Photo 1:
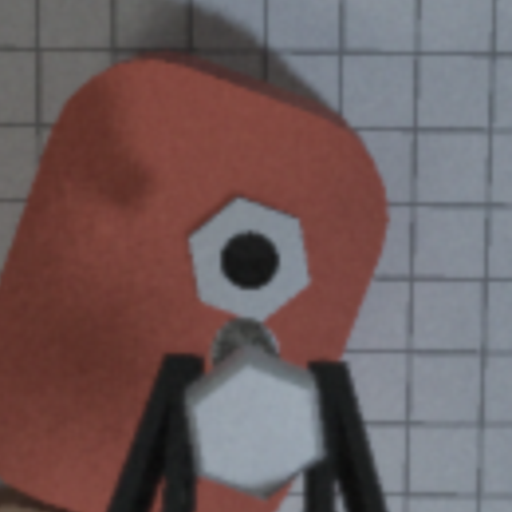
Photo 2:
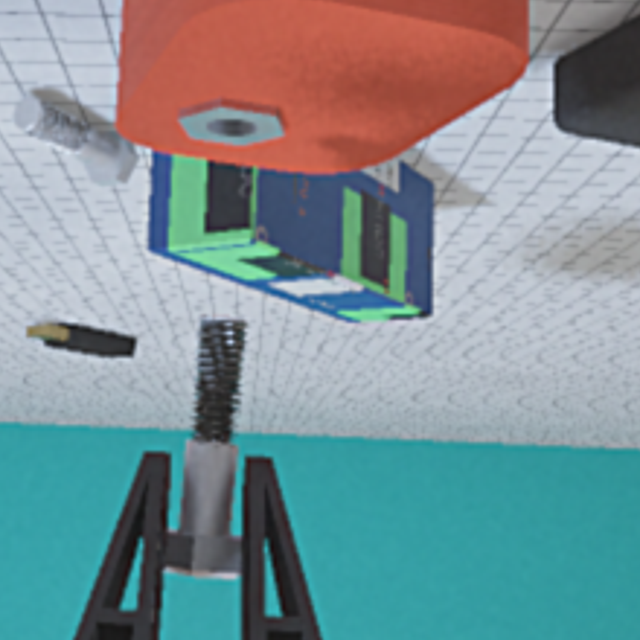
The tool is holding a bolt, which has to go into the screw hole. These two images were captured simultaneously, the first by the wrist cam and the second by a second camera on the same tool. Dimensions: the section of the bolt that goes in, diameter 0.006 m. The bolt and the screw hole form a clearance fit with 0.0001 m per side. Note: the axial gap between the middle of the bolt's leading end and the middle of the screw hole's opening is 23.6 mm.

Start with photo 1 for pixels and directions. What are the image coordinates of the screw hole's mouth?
(249, 260)
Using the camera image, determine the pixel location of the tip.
(244, 349)
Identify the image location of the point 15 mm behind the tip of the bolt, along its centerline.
(249, 387)
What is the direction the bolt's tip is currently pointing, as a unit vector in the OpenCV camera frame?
[-0.04, -0.12, 0.99]
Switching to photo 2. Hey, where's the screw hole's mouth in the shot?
(232, 127)
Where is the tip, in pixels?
(223, 319)
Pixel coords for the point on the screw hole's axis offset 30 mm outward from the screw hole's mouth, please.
(221, 379)
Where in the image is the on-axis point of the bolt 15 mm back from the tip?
(211, 452)
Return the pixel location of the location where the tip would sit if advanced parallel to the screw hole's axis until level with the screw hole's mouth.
(232, 117)
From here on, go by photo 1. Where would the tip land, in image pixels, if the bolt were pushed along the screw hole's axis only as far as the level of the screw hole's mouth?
(248, 295)
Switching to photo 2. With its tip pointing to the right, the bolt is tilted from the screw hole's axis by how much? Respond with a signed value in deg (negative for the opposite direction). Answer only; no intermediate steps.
2.7
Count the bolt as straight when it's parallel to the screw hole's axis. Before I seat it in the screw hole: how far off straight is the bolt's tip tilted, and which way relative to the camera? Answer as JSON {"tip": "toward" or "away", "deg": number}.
{"tip": "toward", "deg": 1.9}
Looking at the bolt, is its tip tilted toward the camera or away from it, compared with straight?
toward
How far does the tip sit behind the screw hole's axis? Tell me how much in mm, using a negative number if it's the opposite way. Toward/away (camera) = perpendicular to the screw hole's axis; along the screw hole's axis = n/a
-4
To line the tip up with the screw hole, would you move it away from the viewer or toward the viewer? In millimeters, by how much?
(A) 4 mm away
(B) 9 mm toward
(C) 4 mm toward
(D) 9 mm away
A
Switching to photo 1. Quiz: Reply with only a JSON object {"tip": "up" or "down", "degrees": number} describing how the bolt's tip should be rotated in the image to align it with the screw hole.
{"tip": "up", "degrees": 1.8}
